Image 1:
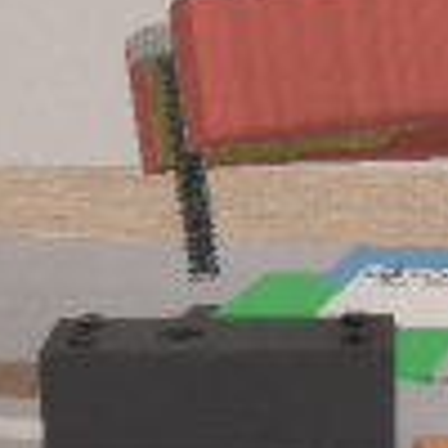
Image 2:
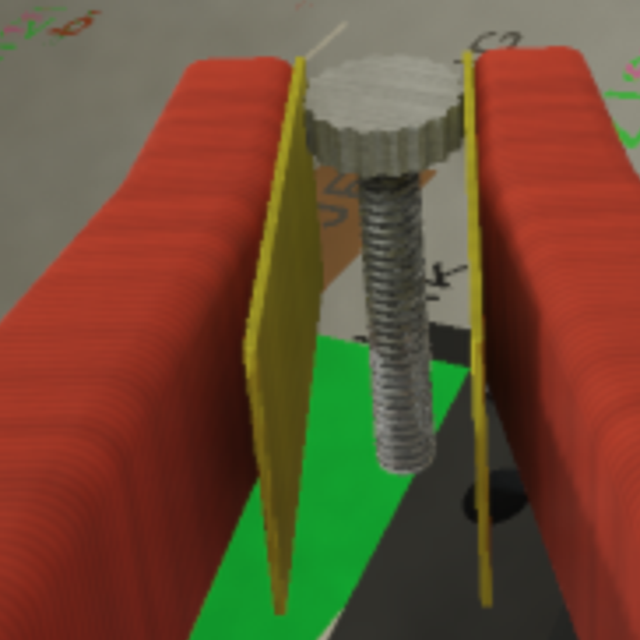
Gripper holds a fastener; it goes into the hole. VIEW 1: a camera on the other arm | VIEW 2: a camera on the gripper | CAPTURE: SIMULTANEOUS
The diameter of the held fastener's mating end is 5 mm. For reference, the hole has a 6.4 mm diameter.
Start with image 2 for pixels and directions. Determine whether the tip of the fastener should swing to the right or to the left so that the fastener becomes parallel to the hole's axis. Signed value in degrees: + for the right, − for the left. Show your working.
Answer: Tip at (406, 456)
30 mm back along its center line: (386, 141)
If it were straight, that would be at (269, 164)
The difference has a component of 115.6 px to the right
At about 13.48 px/mm, that's 115.6 / 13.48 = 8.6 mm
Its top leans asin(8.6 / 30) = 17° that way, so its tip points to the left
Final answer: 17
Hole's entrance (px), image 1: (180, 334)
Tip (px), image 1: (205, 279)
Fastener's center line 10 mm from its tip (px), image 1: (195, 206)
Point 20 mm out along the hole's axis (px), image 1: (176, 192)
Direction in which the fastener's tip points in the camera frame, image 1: [0.14, 0.99, 0.00]
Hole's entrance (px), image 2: (497, 496)
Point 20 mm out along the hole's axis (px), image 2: (418, 318)
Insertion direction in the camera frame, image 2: [0.32, 0.84, 0.43]
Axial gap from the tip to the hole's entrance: 8.6 mm
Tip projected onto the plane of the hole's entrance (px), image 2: (440, 529)
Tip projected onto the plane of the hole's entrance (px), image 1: (207, 340)
